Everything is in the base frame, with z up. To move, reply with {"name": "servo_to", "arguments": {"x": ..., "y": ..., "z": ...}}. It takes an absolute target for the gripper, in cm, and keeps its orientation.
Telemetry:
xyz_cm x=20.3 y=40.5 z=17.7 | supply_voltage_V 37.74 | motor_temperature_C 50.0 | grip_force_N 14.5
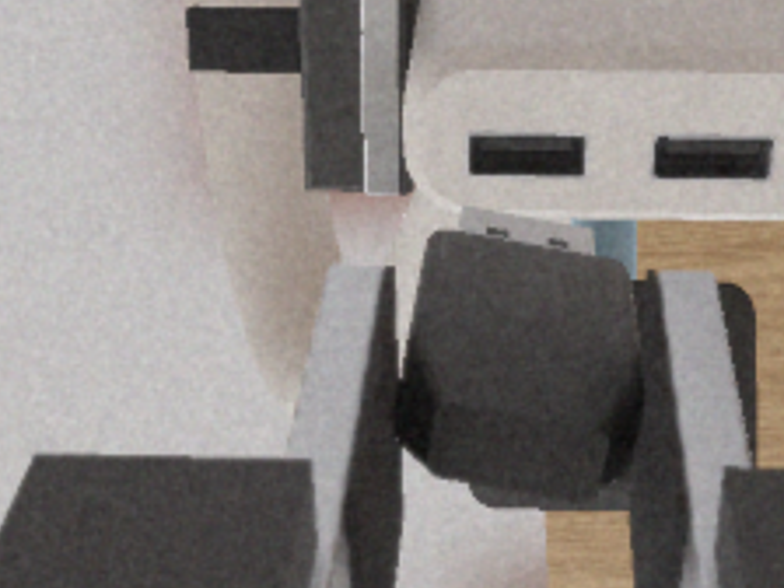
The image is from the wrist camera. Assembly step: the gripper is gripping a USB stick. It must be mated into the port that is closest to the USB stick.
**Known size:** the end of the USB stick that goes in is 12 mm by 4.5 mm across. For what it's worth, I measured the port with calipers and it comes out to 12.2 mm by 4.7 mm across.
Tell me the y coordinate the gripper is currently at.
40.5 cm
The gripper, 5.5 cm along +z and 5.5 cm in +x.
{"name": "servo_to", "arguments": {"x": 25.8, "y": 40.5, "z": 23.2}}
